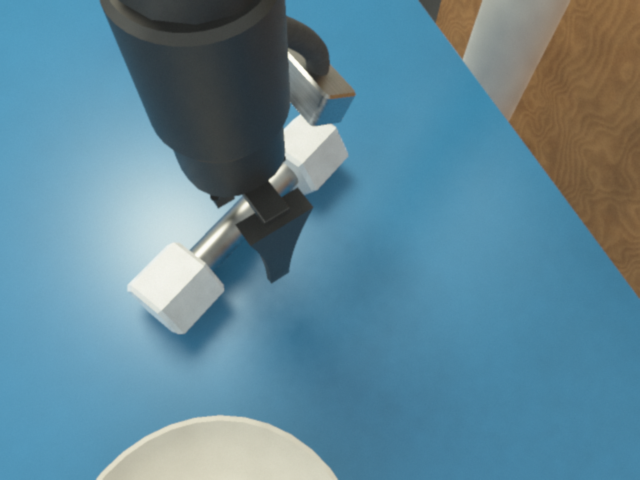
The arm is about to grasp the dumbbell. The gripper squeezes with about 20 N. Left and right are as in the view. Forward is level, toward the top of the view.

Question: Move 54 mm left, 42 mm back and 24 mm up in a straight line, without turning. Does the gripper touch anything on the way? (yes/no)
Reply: no
